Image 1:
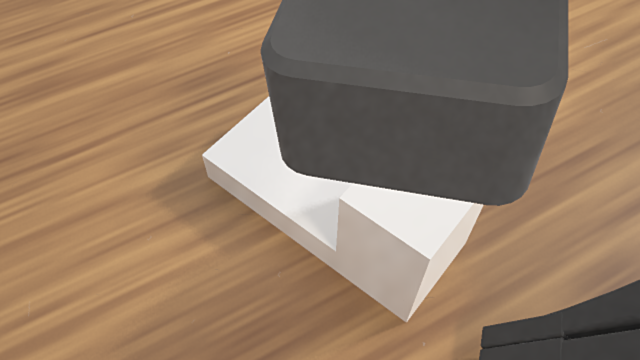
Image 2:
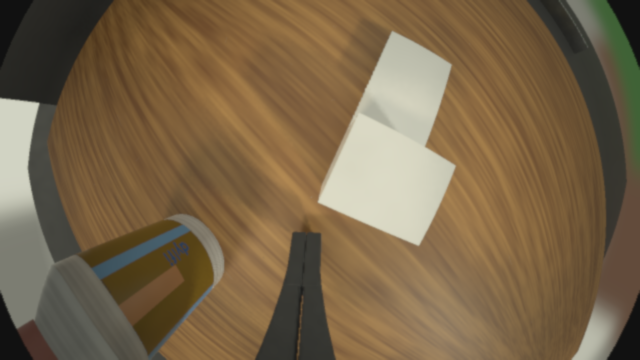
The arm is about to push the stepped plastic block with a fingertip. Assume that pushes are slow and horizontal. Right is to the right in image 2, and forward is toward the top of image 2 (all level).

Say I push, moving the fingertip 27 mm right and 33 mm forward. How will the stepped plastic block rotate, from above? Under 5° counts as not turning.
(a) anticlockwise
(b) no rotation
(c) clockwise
b
